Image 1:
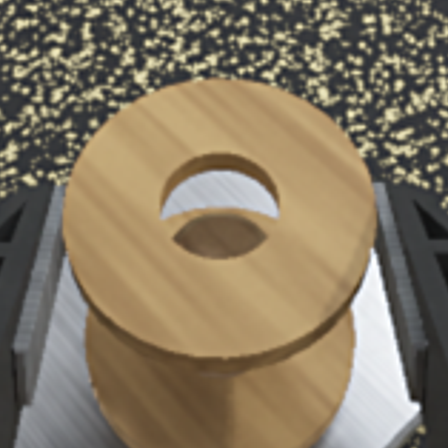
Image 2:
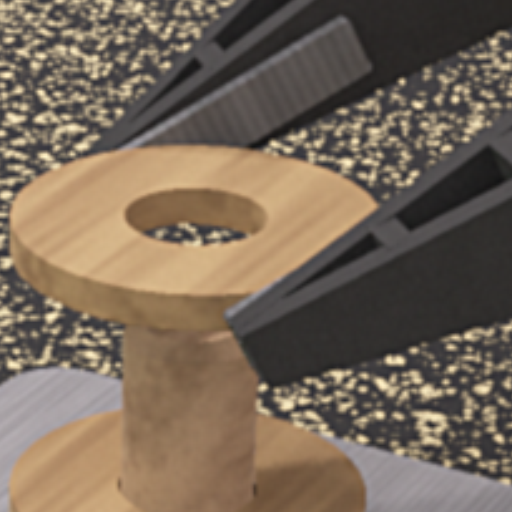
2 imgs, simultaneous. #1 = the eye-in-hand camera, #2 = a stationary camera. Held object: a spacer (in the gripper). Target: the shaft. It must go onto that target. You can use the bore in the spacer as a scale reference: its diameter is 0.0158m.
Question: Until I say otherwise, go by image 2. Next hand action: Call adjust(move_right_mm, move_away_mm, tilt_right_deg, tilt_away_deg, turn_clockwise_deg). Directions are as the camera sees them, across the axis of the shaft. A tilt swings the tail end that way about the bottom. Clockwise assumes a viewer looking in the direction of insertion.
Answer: adjust(-0.1, 0.0, 0, 0, 0)
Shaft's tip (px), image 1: (220, 253)
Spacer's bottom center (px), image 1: (219, 222)
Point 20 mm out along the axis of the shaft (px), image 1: (219, 170)
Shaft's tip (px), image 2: (192, 319)
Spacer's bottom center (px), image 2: (194, 252)
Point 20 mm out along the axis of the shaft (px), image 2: (196, 153)
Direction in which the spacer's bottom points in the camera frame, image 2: [0.01, 0.90, 0.43]
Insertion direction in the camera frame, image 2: [0.01, 0.90, 0.43]
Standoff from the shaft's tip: 8.2 mm
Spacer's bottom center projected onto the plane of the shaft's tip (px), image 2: (192, 319)
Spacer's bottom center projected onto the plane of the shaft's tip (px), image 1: (220, 254)

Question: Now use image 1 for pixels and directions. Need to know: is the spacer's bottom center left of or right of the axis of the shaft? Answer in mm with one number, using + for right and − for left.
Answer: 0.0

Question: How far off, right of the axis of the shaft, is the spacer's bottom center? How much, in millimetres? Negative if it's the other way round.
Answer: 0.0
